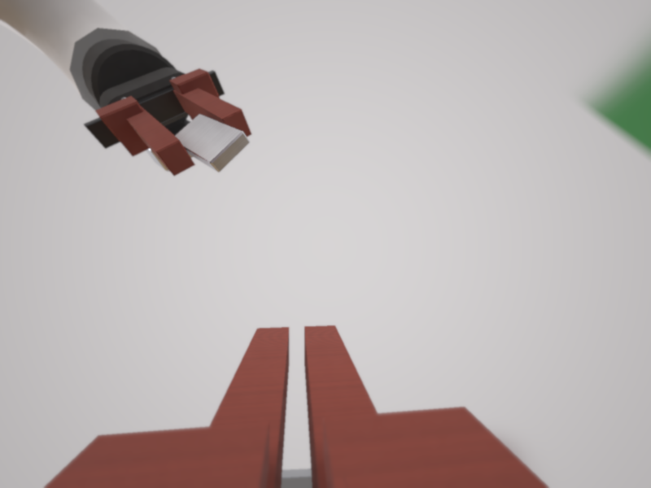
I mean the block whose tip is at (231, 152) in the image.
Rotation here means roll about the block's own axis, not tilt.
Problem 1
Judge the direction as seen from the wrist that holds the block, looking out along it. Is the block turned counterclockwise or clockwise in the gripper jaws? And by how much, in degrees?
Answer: 12.2° clockwise
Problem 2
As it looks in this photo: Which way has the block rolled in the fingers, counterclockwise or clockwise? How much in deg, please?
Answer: 12.2° counterclockwise
